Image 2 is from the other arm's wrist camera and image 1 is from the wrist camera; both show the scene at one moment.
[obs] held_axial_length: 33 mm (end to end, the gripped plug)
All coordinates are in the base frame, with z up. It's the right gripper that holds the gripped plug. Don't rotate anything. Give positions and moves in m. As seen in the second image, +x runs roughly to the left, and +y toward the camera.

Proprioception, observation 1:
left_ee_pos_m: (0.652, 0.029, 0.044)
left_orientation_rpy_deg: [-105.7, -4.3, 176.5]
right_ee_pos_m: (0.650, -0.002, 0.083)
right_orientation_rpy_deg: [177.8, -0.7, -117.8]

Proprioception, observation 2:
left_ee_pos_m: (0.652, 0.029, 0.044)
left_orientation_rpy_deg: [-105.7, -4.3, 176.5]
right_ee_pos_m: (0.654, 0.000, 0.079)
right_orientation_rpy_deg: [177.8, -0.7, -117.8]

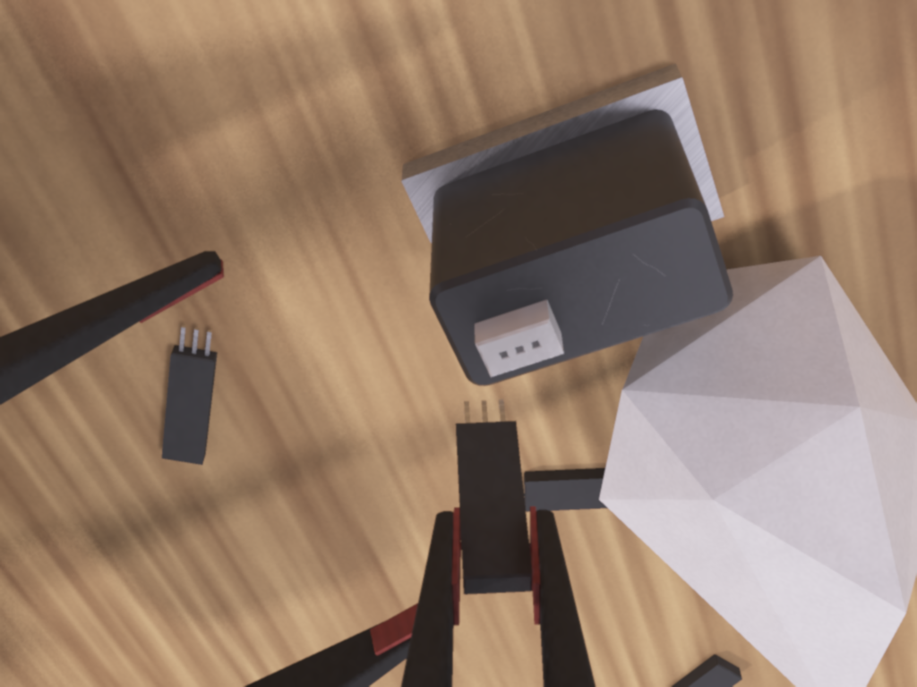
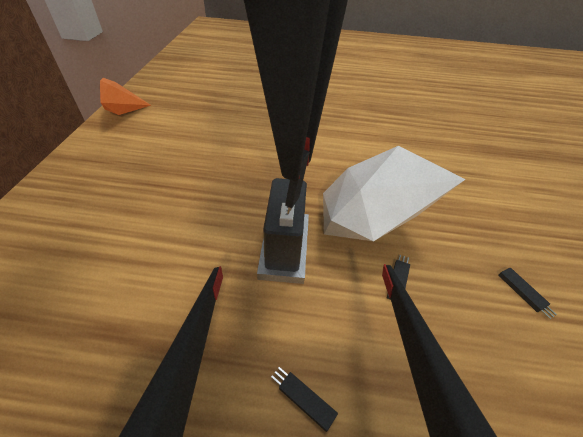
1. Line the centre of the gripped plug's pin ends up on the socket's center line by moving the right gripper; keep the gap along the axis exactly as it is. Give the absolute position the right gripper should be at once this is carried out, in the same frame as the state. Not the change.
(0.655, -0.007, 0.079)

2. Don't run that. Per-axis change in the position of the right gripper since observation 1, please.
(0.004, 0.002, -0.004)
